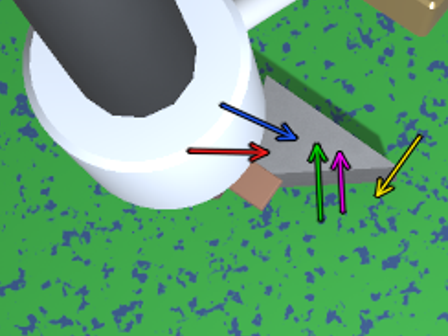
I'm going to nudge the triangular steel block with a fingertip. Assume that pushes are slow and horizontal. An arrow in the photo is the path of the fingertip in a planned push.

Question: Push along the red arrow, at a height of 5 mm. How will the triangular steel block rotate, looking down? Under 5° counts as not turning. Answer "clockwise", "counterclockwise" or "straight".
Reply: straight
